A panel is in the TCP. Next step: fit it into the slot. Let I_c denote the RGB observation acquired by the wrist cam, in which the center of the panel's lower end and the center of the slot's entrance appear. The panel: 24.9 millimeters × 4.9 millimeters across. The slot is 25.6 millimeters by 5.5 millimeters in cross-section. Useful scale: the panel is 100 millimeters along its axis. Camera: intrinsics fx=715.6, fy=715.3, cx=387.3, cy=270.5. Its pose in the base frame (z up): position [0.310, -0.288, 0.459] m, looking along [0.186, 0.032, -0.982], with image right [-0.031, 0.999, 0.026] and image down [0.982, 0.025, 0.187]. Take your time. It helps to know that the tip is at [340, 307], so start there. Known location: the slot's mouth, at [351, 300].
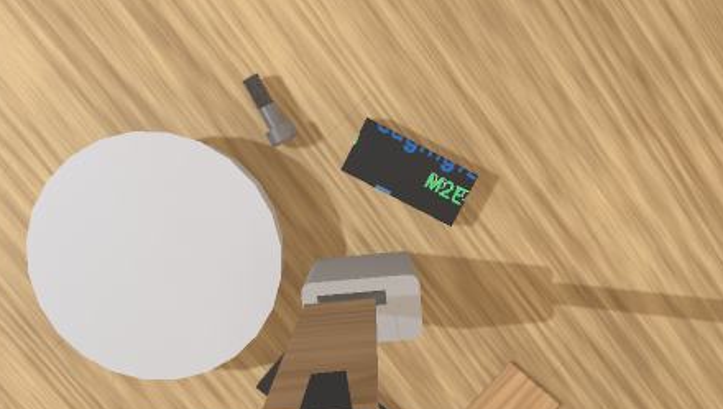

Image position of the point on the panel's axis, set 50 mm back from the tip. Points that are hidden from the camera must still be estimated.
[332, 349]
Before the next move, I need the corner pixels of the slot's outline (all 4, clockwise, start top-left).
[317, 295], [385, 290], [386, 304], [318, 310]
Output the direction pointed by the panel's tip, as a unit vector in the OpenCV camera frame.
[-0.02, -0.19, 0.98]
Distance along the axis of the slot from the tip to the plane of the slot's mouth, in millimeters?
Can't tell exactly from nearly end-on: probably 6 to 34 mm. A side view would help.
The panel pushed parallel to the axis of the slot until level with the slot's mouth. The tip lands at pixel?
[342, 297]
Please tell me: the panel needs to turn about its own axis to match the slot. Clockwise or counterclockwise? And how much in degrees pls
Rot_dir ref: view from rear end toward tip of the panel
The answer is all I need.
0.0°
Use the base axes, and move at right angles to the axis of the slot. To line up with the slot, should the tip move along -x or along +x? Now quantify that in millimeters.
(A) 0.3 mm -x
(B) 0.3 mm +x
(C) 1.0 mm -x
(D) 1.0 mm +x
D
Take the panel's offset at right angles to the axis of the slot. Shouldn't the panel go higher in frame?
No
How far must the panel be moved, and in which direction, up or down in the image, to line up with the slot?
1.1 mm down
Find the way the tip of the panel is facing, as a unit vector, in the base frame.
[0.00, 0.00, -1.00]
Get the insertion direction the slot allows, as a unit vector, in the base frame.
[0.00, 0.00, -1.00]
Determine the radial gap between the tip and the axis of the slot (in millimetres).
3.8 mm
